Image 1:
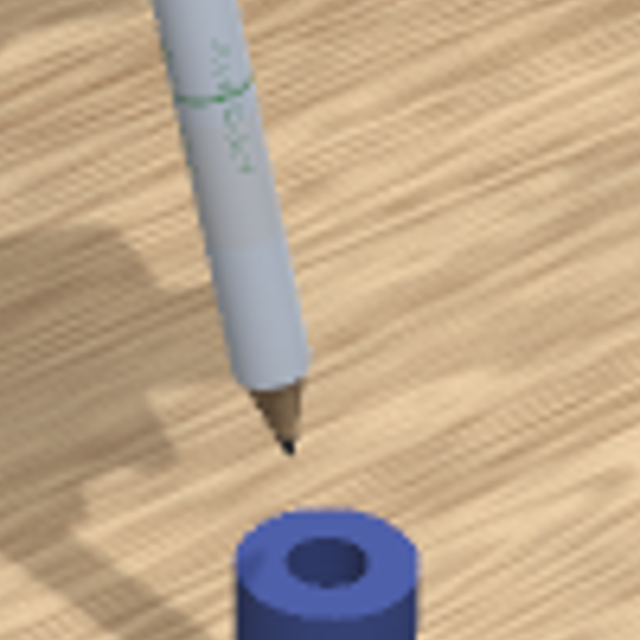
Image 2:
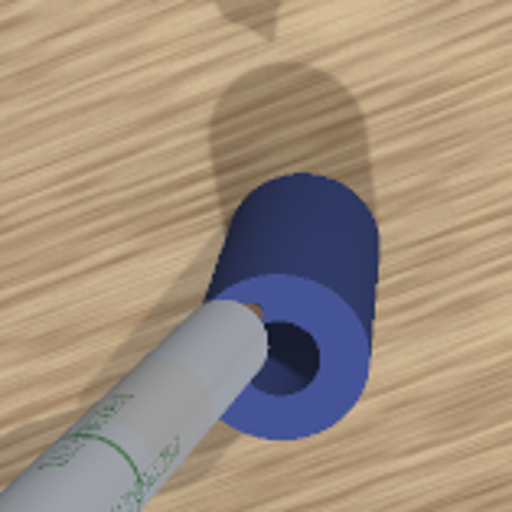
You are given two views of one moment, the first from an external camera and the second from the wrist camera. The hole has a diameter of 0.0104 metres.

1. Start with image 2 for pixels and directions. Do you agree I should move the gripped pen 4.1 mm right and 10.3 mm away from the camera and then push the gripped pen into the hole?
Not yet. Swing the gripped pen's rear end 11° right and 3° away from the camera, pivoting on its leading end. Then make that move, and slide it straight in.
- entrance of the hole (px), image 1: (327, 562)
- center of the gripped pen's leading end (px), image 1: (290, 454)
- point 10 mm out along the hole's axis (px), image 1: (329, 497)
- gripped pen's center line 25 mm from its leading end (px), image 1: (254, 287)
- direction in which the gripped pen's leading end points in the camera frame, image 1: [0.18, 0.84, 0.51]
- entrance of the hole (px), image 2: (279, 358)
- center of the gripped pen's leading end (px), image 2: (258, 307)
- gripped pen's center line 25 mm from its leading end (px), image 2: (192, 376)
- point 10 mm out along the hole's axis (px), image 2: (272, 393)
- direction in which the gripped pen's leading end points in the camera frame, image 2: [0.14, -0.18, 0.97]
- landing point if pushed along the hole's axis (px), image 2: (265, 278)
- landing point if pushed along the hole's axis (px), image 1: (288, 514)
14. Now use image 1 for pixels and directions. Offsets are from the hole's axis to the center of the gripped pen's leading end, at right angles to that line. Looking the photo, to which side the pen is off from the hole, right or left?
Left
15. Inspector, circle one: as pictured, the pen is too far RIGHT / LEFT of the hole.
Left
